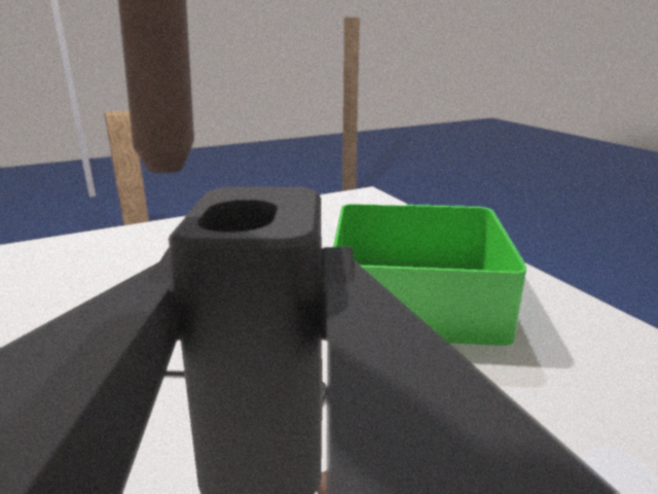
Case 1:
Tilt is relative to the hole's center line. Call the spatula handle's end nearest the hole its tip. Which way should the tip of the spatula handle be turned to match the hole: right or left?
Right

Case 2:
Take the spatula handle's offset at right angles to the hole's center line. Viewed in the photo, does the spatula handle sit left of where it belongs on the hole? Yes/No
Yes
